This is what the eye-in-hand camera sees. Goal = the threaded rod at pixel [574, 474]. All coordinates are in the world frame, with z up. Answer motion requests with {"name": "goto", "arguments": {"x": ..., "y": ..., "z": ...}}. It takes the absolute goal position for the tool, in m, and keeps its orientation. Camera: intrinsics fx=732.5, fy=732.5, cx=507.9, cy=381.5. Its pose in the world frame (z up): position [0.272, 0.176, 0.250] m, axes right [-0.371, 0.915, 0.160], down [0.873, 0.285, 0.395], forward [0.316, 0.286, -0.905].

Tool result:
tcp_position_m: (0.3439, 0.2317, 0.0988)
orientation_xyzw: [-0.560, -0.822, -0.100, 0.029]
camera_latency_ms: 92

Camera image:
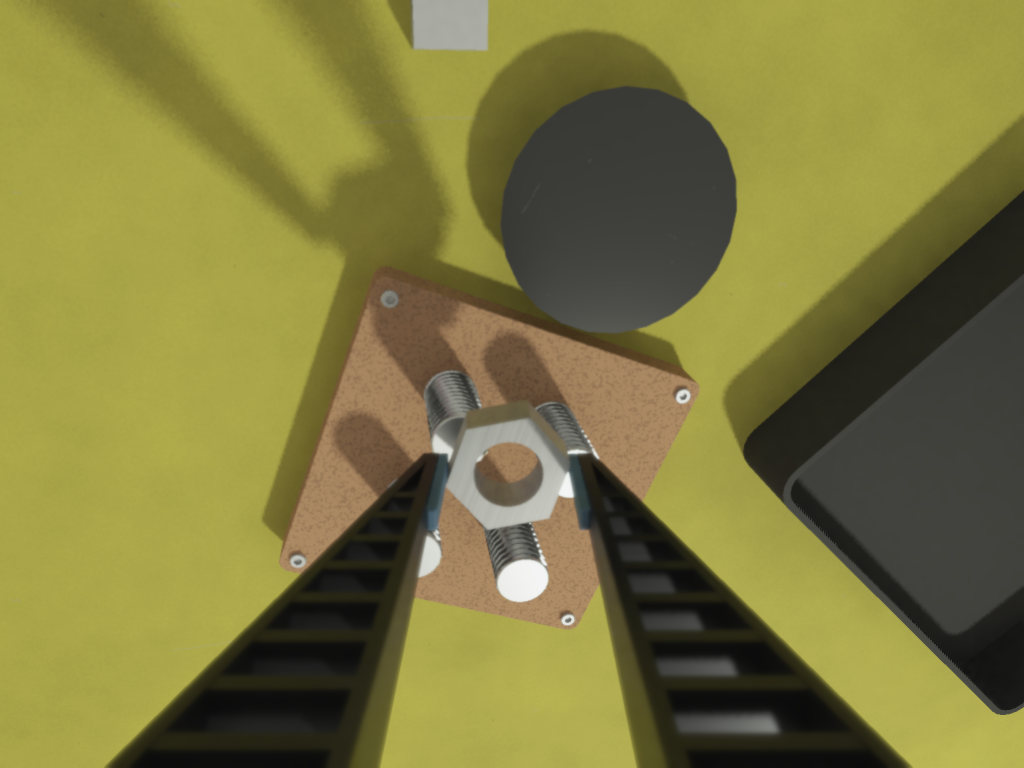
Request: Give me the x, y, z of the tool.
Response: (0.3439, 0.2317, 0.0988)
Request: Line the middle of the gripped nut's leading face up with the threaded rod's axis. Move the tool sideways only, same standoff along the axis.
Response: {"name": "goto", "arguments": {"x": 0.3485, "y": 0.2552, "z": 0.0988}}
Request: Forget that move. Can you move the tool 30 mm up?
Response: {"name": "goto", "arguments": {"x": 0.3439, "y": 0.2317, "z": 0.1288}}
